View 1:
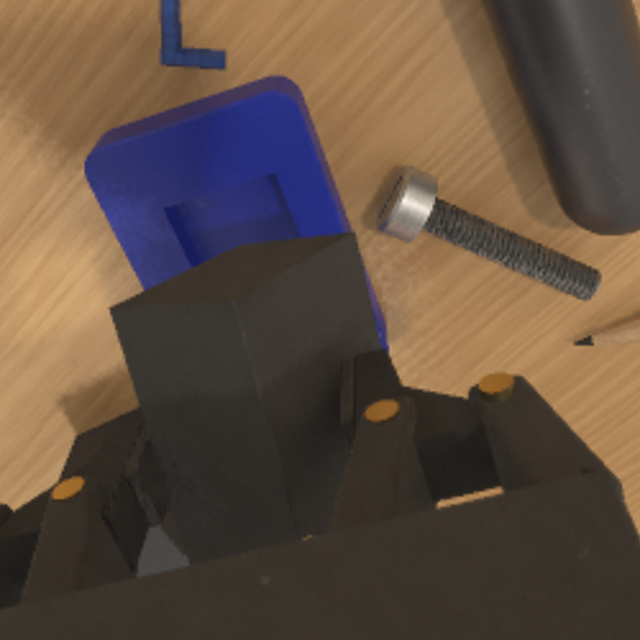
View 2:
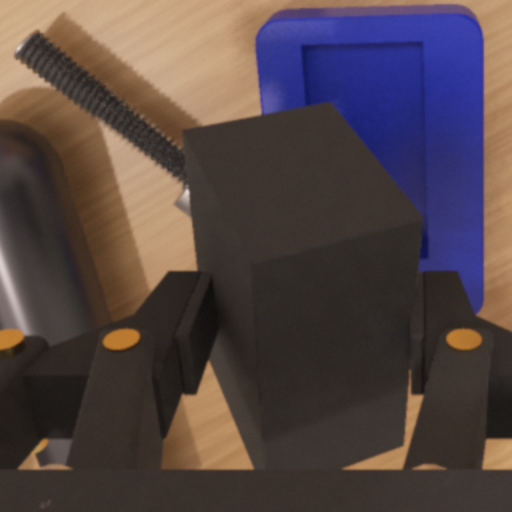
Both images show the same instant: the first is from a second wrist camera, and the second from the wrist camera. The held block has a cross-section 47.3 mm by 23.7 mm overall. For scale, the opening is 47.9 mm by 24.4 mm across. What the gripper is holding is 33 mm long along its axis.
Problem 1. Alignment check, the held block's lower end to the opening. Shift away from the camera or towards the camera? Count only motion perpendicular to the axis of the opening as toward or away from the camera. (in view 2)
Towards
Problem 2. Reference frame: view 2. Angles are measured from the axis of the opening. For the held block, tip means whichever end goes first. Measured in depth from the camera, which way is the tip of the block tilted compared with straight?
Toward the camera
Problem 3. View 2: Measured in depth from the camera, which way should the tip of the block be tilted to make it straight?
Away from the camera
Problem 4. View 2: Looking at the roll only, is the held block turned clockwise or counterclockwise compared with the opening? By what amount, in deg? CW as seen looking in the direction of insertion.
2° clockwise
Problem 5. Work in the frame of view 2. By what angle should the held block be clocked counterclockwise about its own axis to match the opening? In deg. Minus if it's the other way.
+2
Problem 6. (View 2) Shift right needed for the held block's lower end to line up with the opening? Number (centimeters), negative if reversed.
+1.47
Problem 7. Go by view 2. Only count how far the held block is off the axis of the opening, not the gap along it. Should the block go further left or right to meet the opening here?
right
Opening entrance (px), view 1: [261, 288]
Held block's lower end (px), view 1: [328, 366]
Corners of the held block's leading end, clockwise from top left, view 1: [241, 243], [356, 231], [415, 489], [305, 482]
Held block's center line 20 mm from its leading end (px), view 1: [264, 417]
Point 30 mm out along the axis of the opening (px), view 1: [250, 367]
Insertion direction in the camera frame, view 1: [-0.03, -0.51, 0.86]
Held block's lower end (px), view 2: [264, 234]
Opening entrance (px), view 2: [367, 157]
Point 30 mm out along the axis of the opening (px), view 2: [358, 212]
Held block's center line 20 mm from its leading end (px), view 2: [306, 309]
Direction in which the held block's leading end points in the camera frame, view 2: [-0.45, -0.55, 0.71]
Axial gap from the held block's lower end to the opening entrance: 3.78 cm
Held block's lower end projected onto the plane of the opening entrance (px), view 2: [293, 161]
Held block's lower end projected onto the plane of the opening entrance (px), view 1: [329, 266]
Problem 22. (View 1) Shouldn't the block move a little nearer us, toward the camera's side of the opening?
No
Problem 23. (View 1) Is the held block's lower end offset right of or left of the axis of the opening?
Right
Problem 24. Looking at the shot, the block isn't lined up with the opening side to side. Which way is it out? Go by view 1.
Right
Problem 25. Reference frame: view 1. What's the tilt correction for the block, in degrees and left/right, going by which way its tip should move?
31° left
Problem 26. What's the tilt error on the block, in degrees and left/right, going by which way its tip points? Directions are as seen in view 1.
31° right
